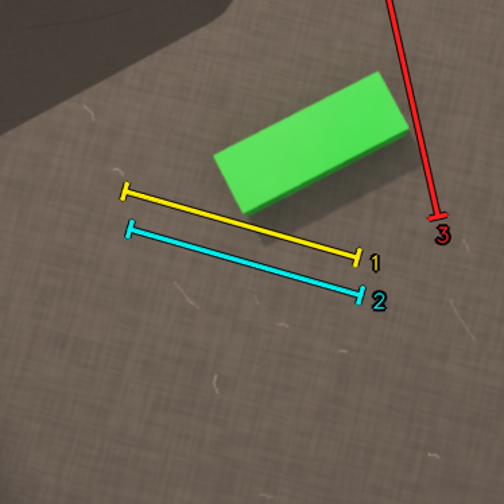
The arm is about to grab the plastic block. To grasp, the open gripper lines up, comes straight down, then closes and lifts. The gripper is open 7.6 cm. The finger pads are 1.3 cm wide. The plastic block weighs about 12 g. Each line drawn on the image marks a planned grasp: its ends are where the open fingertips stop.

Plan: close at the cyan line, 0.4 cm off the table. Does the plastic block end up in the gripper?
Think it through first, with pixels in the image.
Open fingertips: (129, 229) and (360, 295)
Way in: clear.
Between the pads: nothing. They close 0.8 cm to the side of it.
Answer: No.
